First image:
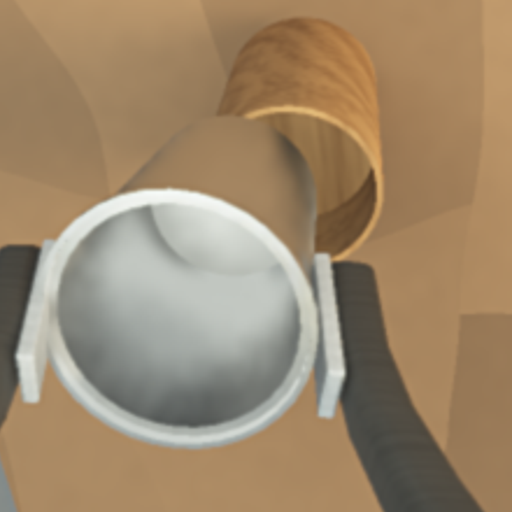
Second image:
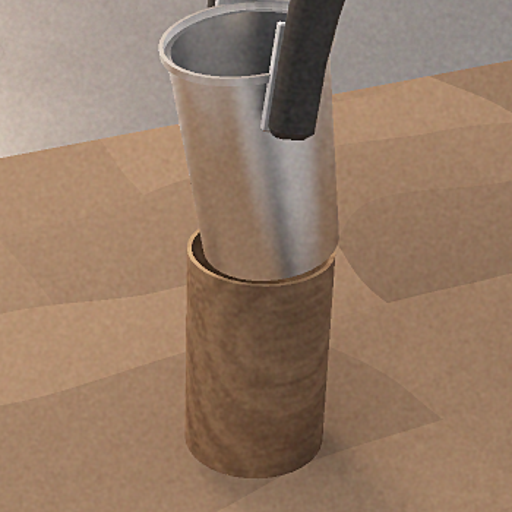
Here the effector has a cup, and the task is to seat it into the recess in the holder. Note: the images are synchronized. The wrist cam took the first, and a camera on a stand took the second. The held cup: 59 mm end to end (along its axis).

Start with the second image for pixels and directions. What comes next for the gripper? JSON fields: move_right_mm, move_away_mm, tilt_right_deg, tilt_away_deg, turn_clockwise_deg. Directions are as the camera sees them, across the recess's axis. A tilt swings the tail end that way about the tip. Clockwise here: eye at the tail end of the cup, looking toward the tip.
{"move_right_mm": -2.5, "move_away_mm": 11.4, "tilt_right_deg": 8, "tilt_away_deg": 5, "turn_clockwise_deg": 0}
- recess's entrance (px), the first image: [287, 193]
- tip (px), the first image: [230, 199]
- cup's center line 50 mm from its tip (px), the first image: [184, 300]
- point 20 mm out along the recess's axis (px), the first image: [281, 240]
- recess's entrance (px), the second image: [261, 248]
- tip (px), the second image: [271, 240]
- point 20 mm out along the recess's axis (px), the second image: [264, 182]
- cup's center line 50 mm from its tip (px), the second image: [250, 70]
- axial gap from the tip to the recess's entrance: 8.9 mm
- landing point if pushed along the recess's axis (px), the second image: [269, 269]
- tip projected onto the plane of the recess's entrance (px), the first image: [235, 180]

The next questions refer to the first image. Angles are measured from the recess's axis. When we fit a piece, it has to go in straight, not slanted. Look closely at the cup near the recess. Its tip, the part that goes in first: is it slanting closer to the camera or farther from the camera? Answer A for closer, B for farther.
B
